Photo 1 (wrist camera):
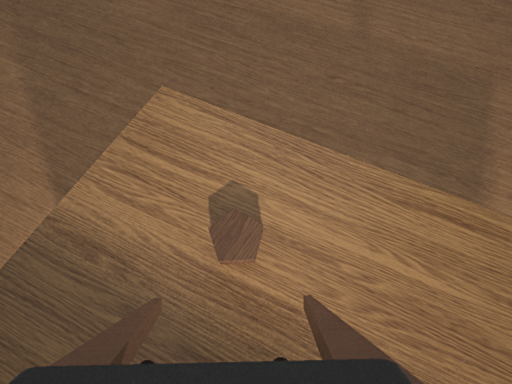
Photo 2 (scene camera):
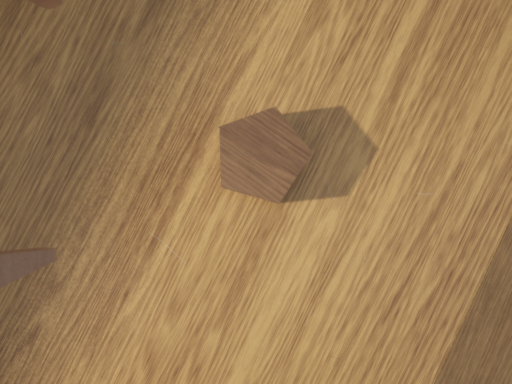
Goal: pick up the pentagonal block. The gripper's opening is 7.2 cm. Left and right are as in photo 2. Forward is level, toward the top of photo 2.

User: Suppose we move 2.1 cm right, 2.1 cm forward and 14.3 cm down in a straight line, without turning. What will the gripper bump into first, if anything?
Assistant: The table
